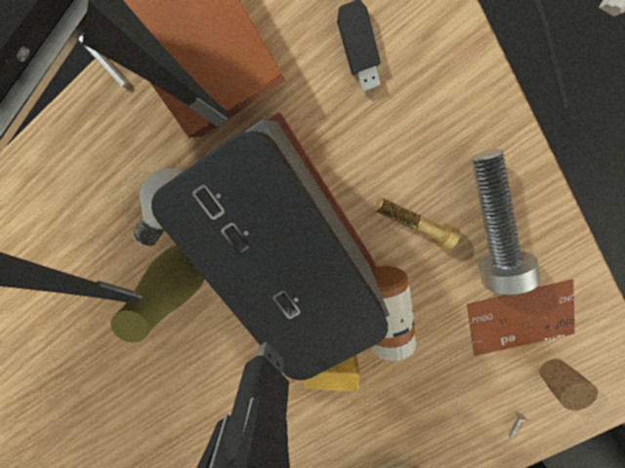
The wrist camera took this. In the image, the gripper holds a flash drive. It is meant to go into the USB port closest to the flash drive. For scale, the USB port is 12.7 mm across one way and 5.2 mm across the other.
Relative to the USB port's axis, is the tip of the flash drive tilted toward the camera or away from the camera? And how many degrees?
0°

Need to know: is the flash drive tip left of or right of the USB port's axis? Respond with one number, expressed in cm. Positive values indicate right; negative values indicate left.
-0.33

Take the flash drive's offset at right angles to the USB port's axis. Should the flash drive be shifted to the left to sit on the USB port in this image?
No

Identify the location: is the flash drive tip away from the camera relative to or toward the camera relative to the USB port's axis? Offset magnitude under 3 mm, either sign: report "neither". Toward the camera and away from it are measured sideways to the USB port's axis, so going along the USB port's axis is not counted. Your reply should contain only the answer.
away

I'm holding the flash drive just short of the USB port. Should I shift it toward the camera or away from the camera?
I should shift it toward the camera.

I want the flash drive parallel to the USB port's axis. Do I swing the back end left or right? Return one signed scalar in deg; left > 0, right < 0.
0

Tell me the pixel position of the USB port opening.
(286, 304)

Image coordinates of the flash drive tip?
(271, 353)

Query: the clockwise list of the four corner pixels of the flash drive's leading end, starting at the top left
(258, 346), (266, 341), (284, 359), (276, 365)

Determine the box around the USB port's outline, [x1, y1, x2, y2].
[274, 292, 298, 317]

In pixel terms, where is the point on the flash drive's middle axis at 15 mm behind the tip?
(266, 379)

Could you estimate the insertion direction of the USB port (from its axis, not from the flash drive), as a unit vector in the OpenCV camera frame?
[0.00, -0.32, 0.95]

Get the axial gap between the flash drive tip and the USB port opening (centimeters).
2.03 cm

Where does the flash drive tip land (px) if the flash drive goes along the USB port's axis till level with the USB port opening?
(276, 325)

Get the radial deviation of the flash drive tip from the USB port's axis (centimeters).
1.27 cm
